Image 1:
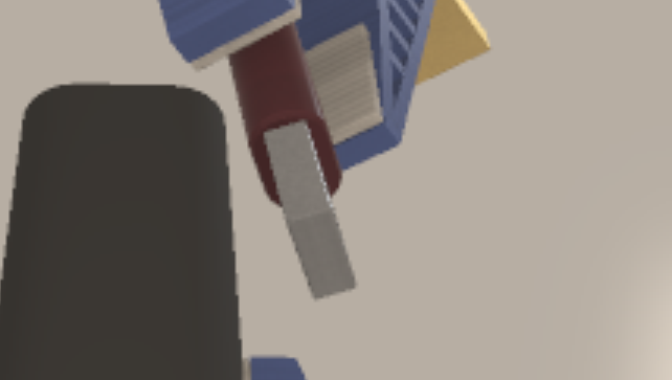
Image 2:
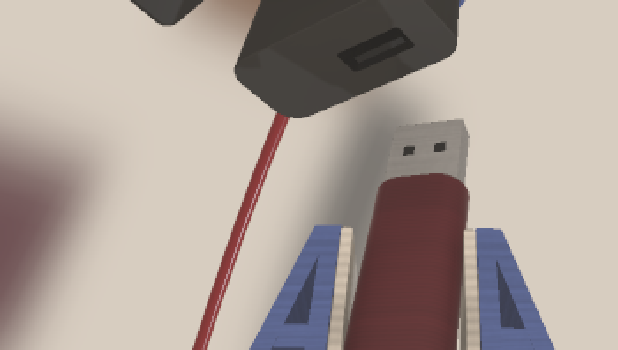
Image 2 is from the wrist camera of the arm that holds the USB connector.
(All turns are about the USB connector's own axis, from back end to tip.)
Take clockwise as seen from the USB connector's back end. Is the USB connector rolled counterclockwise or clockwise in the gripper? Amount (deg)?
18° counterclockwise

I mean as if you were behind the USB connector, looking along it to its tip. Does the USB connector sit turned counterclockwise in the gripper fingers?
yes

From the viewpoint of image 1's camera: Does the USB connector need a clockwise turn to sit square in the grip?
no
